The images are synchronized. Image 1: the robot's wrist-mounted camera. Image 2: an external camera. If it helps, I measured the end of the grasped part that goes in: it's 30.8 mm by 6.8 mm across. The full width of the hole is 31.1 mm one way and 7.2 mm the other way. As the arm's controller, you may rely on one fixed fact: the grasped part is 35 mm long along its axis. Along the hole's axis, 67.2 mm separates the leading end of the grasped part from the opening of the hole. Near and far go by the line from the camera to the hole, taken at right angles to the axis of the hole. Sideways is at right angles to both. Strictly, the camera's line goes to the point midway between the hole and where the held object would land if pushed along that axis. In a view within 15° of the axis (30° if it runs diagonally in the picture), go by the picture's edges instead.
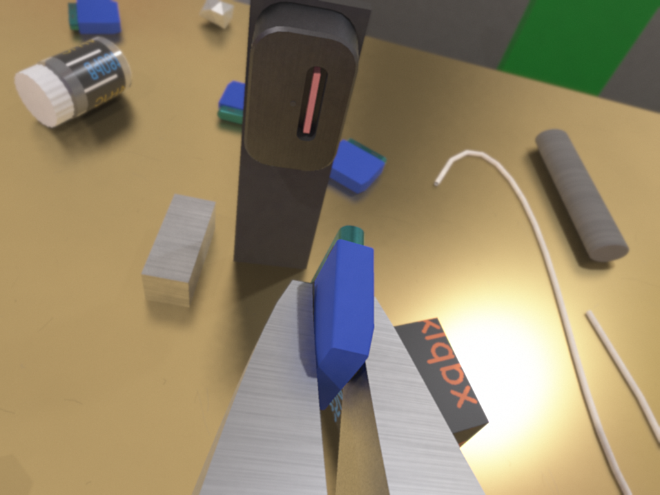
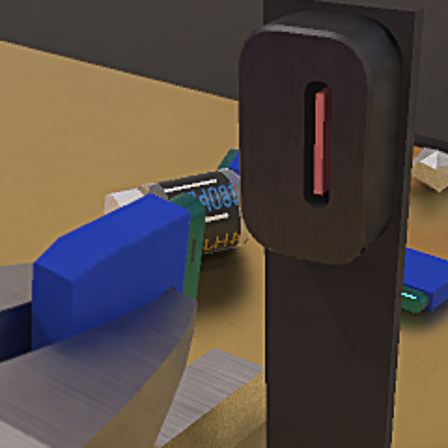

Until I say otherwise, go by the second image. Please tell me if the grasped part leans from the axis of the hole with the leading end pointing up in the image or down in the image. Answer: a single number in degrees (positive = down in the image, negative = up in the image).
3.6

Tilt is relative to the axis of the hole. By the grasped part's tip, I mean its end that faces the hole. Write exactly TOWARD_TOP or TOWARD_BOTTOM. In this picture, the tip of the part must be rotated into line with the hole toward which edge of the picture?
TOWARD_TOP

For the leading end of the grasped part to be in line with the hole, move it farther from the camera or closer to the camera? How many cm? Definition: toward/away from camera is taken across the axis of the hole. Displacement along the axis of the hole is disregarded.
0.6 cm farther

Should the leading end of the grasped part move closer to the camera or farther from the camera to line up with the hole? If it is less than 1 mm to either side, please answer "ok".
Farther

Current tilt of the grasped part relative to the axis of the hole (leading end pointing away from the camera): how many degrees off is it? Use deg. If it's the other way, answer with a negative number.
-1.3

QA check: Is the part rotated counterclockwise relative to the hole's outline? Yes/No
No
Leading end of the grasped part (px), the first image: [334, 262]
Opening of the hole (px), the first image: [311, 106]
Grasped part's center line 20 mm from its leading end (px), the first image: [330, 325]
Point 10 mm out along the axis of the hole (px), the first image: [310, 124]
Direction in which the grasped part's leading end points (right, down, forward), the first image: [0.05, -0.75, 0.66]
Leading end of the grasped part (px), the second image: [184, 269]
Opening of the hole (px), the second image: [317, 146]
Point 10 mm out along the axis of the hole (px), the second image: [296, 160]
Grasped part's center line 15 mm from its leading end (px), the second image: [131, 301]
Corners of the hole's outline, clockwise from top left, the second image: [304, 79], [332, 83], [329, 210], [302, 204]
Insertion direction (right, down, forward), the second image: [0.53, -0.45, 0.72]
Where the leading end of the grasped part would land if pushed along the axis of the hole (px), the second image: [347, 152]
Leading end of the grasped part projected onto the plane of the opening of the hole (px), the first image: [333, 109]

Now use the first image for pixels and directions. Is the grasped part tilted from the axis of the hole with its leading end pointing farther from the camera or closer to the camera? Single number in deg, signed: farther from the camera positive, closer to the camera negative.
2.4

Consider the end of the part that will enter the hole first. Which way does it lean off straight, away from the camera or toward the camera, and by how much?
Away from the camera, 2.4°
